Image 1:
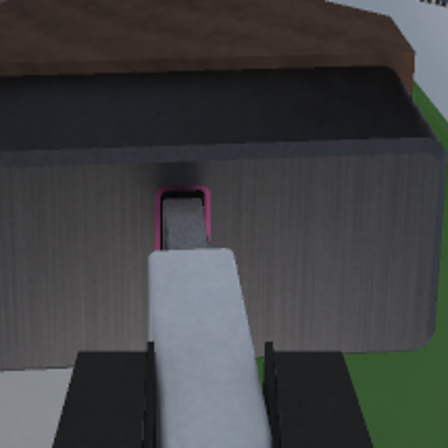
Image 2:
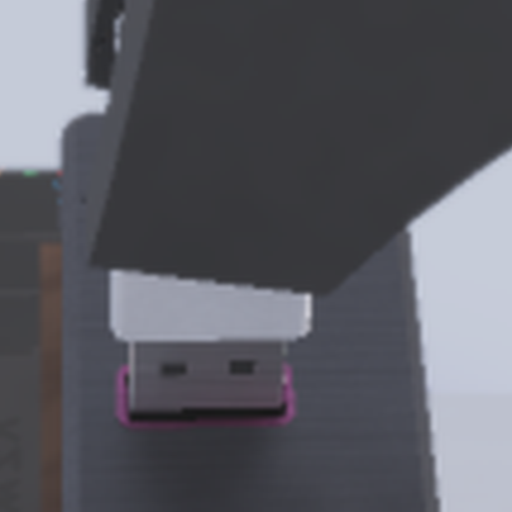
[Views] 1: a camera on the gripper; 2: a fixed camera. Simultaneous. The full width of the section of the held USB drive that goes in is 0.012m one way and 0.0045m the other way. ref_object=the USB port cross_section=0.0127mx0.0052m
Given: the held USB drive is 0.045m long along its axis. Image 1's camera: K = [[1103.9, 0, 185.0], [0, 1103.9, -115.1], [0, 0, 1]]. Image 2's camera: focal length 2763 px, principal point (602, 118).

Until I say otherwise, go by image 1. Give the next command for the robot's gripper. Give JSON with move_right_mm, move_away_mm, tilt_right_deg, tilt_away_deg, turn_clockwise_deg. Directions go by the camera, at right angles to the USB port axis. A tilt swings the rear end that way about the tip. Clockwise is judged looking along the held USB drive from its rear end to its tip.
{"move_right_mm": 0.2, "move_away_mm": 0.2, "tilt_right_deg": 0, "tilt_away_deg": 0, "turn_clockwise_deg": 0}

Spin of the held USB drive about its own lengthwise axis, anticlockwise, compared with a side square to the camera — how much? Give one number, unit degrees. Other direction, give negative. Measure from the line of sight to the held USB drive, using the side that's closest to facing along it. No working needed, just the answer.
-7
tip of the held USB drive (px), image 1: (181, 243)
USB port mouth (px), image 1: (182, 238)
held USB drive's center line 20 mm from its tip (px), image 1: (196, 357)
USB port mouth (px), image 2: (205, 394)
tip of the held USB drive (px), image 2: (204, 387)
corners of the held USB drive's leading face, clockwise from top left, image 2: (127, 366), (278, 362), (281, 408), (128, 411)
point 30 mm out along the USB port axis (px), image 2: (219, 154)
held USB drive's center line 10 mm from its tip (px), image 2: (209, 312)
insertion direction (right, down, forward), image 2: [-0.14, 0.66, 0.74]
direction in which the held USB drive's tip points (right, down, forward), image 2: [-0.14, 0.66, 0.74]
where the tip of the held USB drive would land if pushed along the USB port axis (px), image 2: (203, 396)
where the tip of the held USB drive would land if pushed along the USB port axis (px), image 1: (181, 237)
